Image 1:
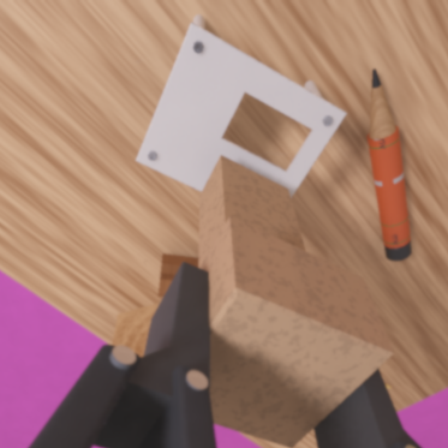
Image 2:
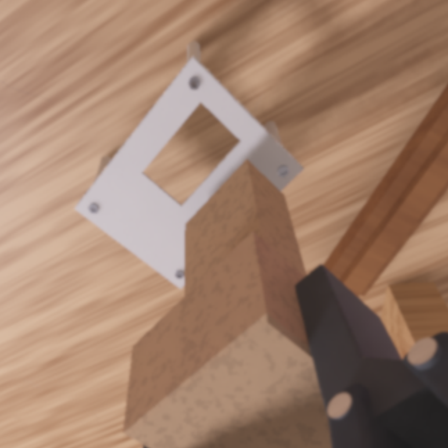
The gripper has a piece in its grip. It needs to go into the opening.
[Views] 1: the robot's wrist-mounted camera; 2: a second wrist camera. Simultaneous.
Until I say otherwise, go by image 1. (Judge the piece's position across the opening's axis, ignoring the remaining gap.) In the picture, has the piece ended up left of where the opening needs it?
Yes
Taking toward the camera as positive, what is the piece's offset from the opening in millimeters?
-15.9 mm
